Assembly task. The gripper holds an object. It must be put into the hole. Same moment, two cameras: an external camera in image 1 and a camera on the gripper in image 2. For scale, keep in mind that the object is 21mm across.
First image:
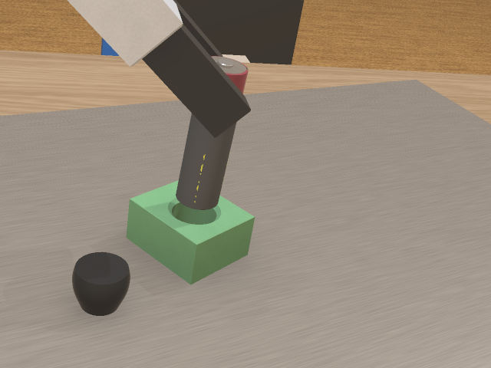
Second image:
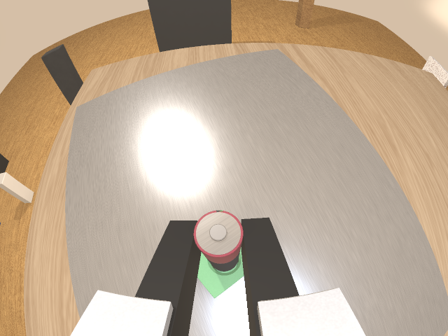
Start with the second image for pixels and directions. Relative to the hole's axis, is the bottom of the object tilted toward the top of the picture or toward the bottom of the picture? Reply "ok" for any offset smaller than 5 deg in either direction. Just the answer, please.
ok
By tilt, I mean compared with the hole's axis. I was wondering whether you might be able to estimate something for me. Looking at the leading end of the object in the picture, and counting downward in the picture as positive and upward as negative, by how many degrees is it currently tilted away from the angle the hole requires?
+3°
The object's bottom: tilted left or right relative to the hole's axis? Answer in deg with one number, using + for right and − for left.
0
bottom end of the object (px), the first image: [196, 198]
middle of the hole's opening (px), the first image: [194, 209]
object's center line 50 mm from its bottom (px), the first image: [216, 105]
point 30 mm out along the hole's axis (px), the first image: [202, 156]
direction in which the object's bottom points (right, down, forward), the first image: [-0.21, 0.85, 0.48]
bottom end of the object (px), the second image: [224, 257]
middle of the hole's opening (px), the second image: [224, 258]
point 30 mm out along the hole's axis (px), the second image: [223, 254]
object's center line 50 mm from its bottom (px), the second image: [220, 243]
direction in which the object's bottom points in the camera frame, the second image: [0.04, 0.56, 0.83]
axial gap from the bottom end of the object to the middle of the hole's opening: 6 mm
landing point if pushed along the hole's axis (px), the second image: [224, 258]
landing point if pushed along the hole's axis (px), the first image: [195, 209]
